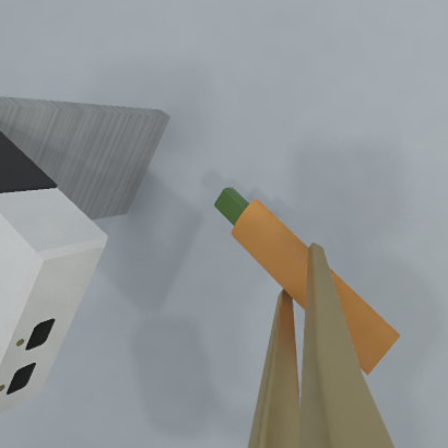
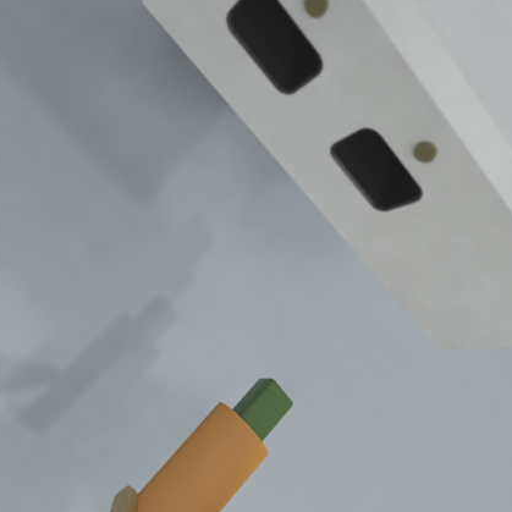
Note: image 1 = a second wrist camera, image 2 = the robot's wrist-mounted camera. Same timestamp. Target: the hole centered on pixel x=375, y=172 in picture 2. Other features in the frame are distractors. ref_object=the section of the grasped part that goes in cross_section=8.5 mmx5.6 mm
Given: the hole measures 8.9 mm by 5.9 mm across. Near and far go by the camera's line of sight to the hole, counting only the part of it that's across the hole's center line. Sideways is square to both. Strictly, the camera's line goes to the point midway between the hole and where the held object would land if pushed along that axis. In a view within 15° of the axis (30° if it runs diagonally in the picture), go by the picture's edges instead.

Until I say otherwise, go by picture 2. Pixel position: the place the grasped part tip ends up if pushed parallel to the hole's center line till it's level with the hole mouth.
[278, 388]

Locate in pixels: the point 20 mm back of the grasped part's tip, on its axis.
[219, 457]

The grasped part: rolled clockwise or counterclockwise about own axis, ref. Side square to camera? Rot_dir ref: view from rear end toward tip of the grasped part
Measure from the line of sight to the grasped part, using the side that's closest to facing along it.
Clockwise

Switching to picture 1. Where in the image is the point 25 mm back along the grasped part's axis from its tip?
[270, 243]

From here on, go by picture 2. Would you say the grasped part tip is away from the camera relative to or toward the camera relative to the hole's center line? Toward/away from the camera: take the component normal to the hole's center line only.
Away

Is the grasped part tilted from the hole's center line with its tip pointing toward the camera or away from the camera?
Away

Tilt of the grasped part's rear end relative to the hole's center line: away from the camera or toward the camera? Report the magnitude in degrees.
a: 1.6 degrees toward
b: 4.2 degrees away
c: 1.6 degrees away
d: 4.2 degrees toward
d

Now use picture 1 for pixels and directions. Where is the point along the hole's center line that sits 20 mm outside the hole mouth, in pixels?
[83, 386]

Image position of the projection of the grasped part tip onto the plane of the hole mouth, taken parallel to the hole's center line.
[221, 195]

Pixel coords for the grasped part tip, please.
[223, 196]

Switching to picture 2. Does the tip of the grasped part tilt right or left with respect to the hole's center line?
Right

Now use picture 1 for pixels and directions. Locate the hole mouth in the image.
[40, 334]

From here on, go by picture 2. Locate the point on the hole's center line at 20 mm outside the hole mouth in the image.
[262, 327]

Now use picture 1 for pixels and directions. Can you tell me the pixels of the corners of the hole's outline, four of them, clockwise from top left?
[36, 324], [55, 317], [44, 343], [24, 351]

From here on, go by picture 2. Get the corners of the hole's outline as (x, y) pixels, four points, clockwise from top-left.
[327, 149], [371, 125], [425, 196], [378, 212]

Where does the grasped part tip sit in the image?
[276, 391]

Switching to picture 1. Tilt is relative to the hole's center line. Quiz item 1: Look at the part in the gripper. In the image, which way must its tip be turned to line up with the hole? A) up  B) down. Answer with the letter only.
B

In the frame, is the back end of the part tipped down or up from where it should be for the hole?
down
